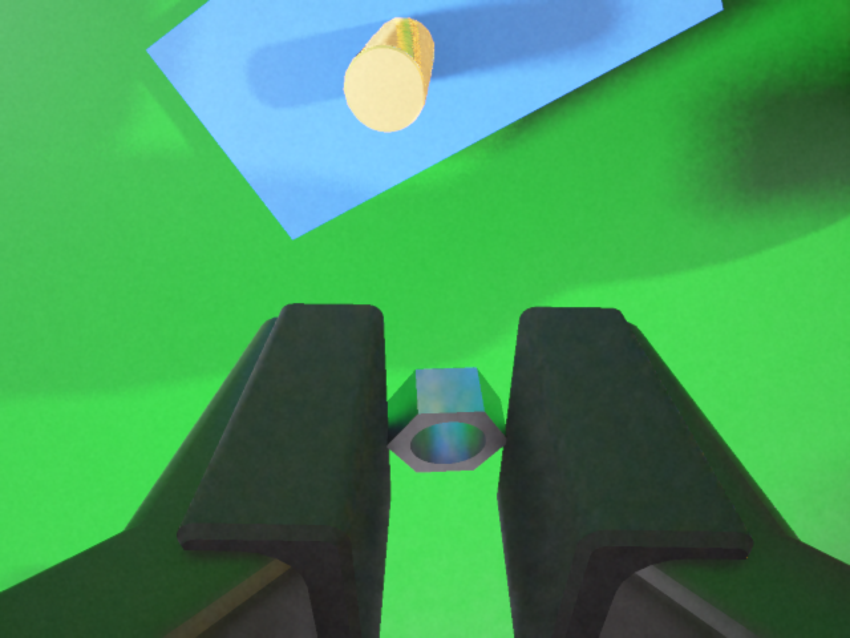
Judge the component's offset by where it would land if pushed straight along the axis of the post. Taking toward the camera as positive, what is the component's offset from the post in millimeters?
-26 mm

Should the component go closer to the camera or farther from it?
Closer

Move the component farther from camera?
No

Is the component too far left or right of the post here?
right

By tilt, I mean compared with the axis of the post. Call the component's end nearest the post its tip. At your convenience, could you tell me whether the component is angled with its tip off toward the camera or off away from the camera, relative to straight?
Toward

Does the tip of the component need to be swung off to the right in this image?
Yes.

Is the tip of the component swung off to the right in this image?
No.
